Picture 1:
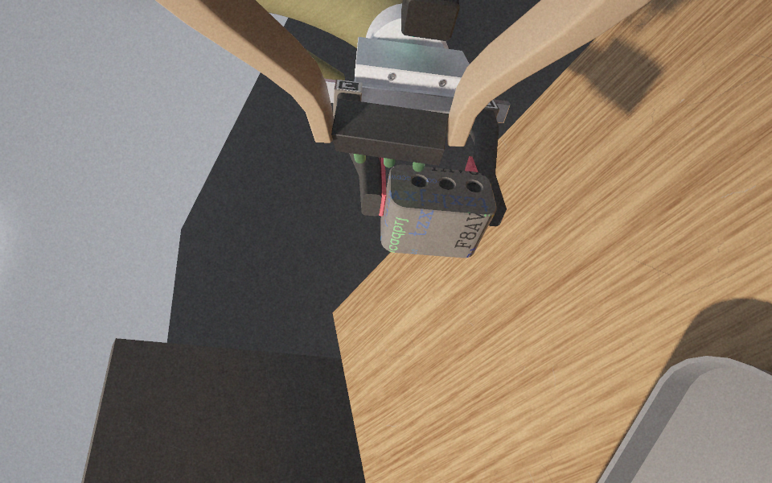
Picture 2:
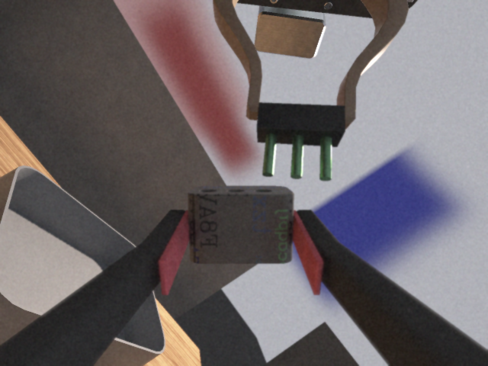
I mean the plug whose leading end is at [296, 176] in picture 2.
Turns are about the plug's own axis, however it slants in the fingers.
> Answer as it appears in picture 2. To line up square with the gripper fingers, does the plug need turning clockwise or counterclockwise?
clockwise

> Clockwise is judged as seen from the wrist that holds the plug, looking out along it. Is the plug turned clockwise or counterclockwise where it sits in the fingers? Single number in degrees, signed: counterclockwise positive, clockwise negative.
-7
